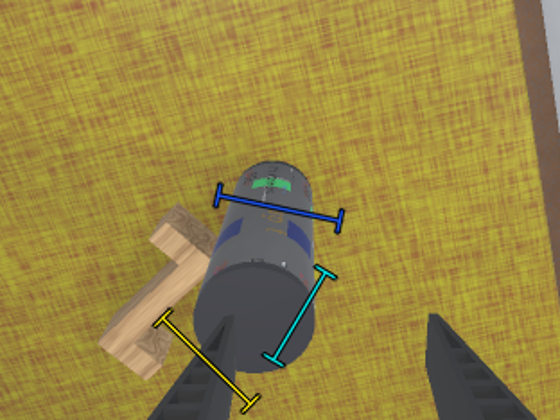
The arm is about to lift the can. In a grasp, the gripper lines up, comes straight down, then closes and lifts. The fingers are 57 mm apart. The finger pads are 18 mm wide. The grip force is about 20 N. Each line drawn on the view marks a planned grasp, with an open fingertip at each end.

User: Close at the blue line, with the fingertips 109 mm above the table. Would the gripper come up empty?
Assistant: Yes
